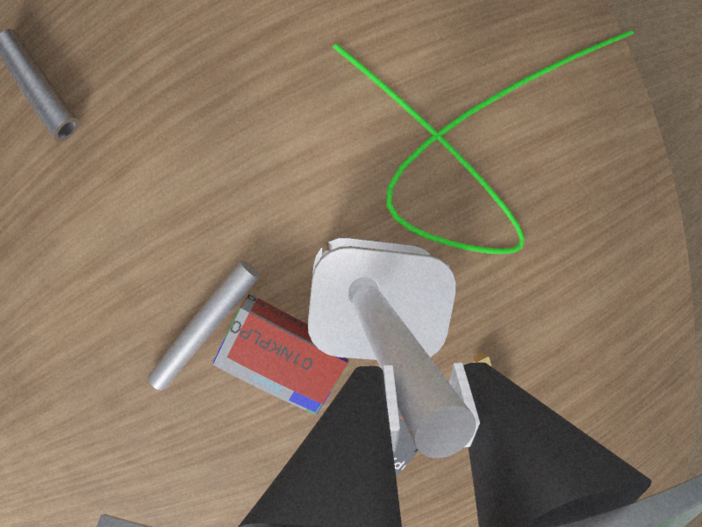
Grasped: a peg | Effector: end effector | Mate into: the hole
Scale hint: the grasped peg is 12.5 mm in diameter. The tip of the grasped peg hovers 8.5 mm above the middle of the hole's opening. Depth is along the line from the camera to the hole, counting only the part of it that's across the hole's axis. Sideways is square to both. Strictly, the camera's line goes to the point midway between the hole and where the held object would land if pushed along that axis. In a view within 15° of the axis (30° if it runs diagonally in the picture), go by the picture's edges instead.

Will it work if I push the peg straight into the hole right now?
No. Swing the peg's rear end 3° left, pivoting on its tip. Shift the peg 1 mm closer to the camera. Then guide it straight in.
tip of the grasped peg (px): (367, 300)
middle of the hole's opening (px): (364, 293)
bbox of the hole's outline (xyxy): [349, 278, 379, 307]
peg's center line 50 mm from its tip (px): (398, 353)
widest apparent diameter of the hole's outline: 31 px
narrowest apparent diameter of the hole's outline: 29 px
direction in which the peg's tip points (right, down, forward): [-0.13, -0.20, 0.97]
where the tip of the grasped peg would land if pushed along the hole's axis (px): (365, 295)
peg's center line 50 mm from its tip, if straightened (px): (388, 353)
